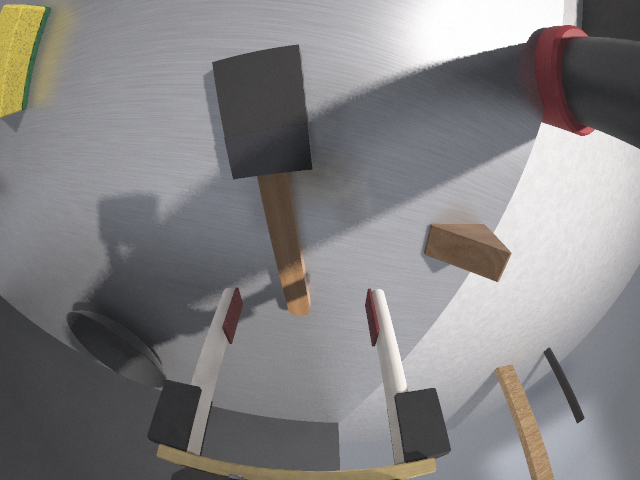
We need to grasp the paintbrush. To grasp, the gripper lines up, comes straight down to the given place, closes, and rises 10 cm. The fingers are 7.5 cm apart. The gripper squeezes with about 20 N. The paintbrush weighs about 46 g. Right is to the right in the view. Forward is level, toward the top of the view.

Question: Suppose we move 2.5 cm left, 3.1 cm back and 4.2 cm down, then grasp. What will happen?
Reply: It's held firmly, and lifts cleanly.

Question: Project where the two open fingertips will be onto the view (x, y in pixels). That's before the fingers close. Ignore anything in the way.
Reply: (232, 284) and (323, 286)

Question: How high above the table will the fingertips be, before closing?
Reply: 0.5 cm
